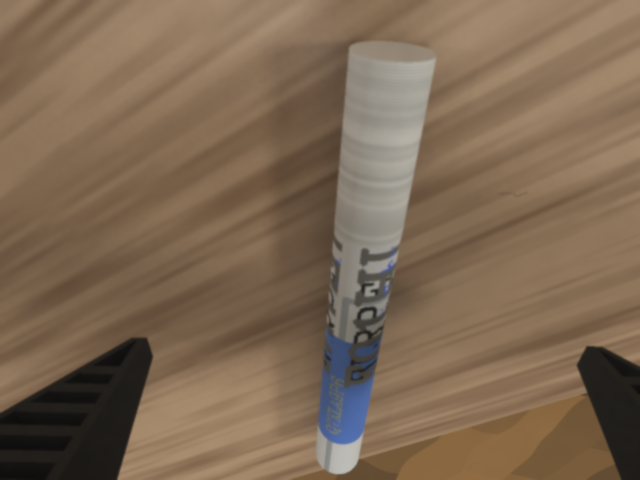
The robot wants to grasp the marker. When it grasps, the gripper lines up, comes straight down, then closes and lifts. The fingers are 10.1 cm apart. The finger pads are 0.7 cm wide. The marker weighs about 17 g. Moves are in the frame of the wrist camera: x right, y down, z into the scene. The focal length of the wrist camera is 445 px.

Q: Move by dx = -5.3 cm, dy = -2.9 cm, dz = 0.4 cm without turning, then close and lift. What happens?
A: A finger hits the marker on the way in.
